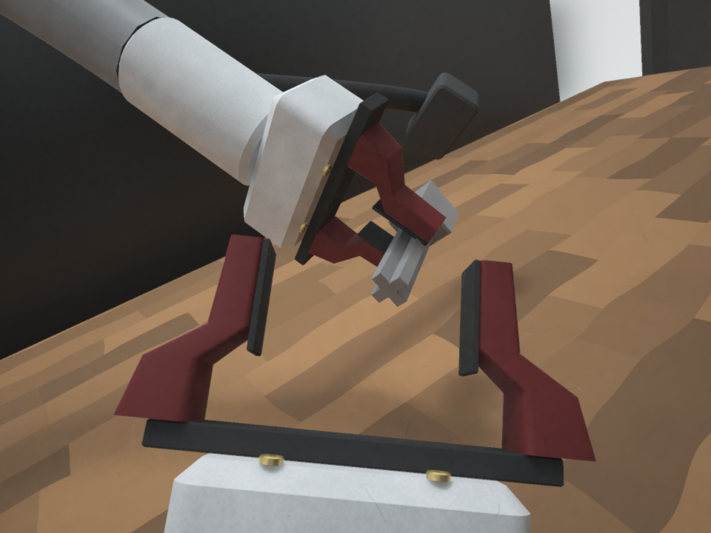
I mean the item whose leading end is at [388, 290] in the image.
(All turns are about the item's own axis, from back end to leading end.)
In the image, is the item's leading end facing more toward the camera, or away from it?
Toward

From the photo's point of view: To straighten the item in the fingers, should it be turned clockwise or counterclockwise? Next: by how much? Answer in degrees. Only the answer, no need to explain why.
21 degrees counterclockwise

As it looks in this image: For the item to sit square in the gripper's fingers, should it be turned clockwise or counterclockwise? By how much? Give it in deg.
21 degrees counterclockwise

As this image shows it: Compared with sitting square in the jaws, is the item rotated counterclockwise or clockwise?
Clockwise

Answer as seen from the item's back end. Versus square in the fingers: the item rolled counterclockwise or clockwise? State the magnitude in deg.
21 degrees counterclockwise
